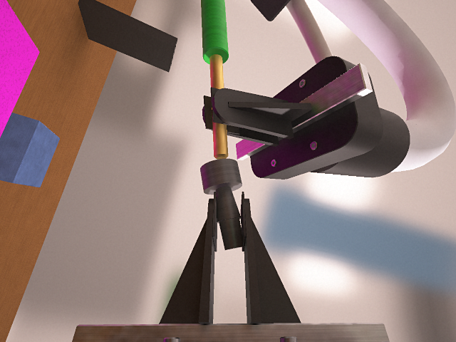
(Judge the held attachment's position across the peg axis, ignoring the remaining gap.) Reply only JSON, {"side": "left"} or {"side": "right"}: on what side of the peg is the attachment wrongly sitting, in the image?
{"side": "left"}
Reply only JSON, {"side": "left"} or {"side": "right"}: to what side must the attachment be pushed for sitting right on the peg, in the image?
{"side": "right"}
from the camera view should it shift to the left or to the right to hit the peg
to the right
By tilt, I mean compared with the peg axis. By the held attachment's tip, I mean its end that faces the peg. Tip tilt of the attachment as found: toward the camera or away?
As found, the tip is tilted 3° away from the camera.
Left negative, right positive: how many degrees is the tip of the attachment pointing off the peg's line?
-7°
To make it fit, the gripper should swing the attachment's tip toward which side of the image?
Right
